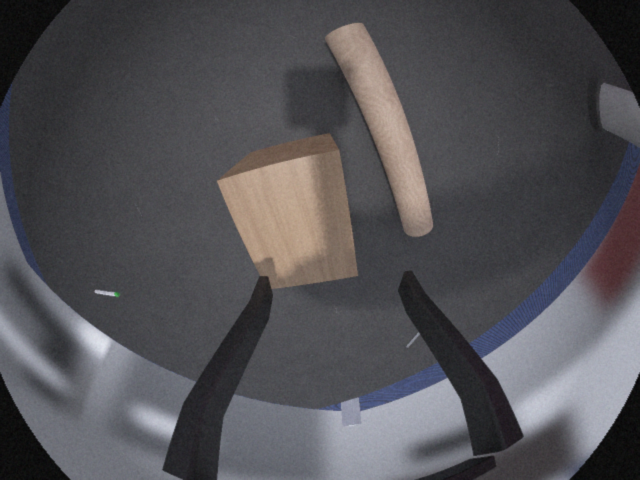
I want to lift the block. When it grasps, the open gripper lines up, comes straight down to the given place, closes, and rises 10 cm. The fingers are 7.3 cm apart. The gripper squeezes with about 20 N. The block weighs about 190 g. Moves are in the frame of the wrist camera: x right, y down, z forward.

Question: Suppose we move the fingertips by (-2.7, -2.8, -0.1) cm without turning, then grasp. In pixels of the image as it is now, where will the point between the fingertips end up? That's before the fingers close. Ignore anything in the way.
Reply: (287, 234)

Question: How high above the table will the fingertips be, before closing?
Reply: 6.8 cm

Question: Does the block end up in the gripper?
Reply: No

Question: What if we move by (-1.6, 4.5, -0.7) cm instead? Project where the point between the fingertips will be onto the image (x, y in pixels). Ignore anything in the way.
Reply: (307, 362)

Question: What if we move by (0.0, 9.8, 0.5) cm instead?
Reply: (333, 411)

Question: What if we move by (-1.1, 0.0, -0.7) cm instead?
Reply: (317, 288)

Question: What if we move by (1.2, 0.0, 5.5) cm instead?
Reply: (347, 270)

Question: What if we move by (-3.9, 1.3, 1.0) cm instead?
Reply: (271, 302)

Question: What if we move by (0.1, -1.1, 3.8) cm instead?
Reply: (334, 259)

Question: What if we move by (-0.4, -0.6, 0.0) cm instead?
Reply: (330, 274)

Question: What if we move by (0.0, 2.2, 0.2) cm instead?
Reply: (336, 321)
